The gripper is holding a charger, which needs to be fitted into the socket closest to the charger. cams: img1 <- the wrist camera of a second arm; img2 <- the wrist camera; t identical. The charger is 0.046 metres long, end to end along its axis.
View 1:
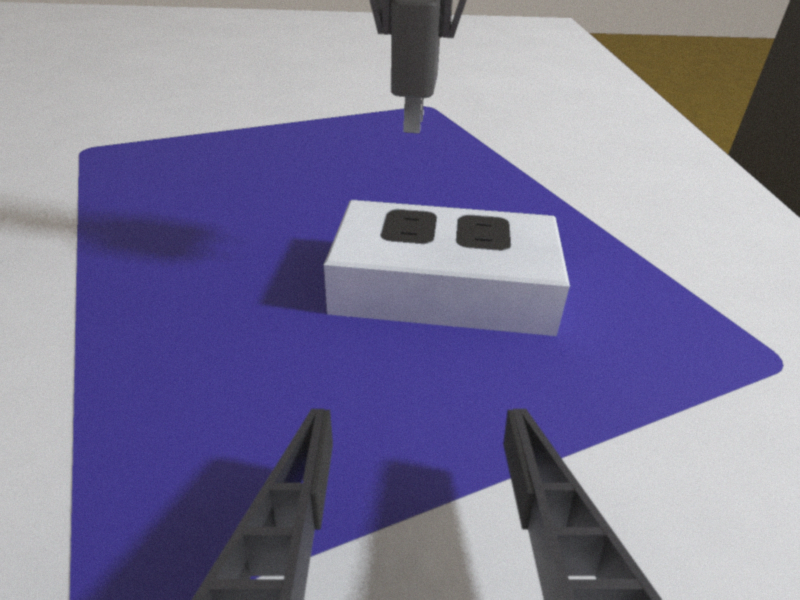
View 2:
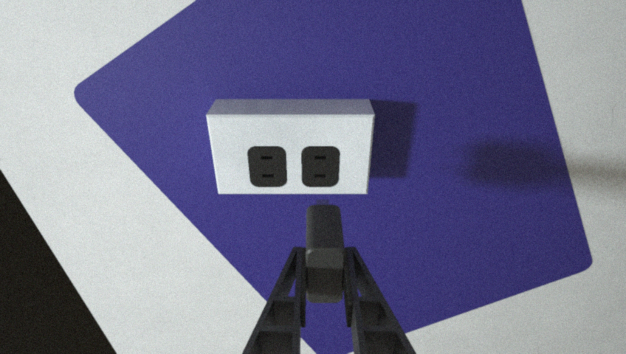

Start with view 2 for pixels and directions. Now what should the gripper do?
It's lined up and straight, so push it straight in.
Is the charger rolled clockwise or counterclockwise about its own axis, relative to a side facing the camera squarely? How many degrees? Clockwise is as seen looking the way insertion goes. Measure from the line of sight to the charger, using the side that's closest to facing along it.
Clockwise, 3 deg
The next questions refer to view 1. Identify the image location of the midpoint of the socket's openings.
[409, 225]
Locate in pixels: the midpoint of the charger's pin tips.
[413, 126]
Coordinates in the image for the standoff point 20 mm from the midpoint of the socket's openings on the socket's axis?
[411, 183]
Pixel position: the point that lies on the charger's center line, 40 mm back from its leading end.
[417, 14]
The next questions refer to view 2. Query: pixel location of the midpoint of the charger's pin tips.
[322, 210]
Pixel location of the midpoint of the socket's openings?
[320, 167]
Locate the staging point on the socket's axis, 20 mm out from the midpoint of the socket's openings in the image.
[321, 184]
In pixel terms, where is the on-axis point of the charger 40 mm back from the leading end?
[324, 267]
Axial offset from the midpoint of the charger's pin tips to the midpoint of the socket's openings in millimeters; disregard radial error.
44.3 mm
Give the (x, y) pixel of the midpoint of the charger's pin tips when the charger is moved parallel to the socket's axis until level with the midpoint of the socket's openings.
[320, 167]
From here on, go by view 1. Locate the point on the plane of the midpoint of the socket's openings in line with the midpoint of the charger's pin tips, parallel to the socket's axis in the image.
[409, 225]
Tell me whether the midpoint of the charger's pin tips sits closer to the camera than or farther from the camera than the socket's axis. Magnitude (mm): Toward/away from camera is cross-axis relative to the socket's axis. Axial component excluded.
0.0 mm
